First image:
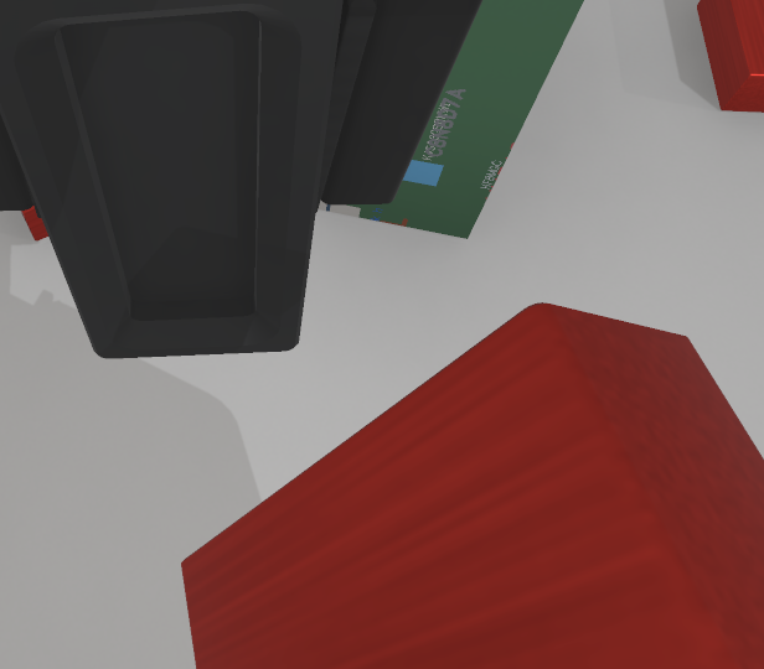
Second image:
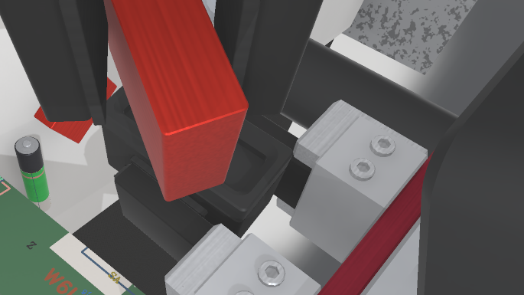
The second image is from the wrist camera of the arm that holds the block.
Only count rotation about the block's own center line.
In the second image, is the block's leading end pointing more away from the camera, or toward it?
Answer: Away
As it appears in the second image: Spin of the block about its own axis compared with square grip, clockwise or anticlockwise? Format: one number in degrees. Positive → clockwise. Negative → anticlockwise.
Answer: -18
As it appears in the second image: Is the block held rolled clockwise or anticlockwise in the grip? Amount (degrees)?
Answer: Anticlockwise, 18°
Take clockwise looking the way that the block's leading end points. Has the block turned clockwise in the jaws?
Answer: No
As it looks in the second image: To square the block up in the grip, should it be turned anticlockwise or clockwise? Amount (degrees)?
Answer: Clockwise, 18°
